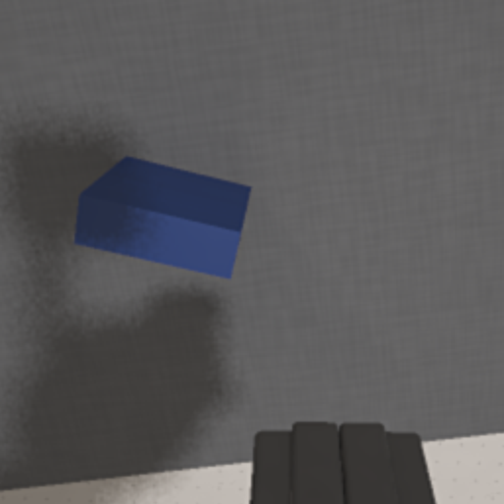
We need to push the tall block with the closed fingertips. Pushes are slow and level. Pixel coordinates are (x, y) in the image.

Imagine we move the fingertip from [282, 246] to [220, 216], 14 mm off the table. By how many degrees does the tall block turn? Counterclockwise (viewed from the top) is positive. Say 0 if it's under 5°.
0
